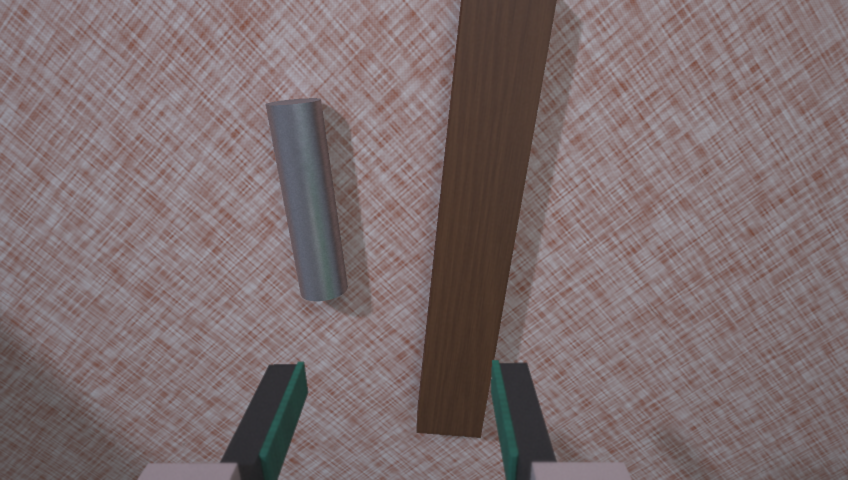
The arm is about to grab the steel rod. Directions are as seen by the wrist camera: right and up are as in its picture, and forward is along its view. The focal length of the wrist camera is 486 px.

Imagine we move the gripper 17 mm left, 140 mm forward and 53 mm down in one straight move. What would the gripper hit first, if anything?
Nothing
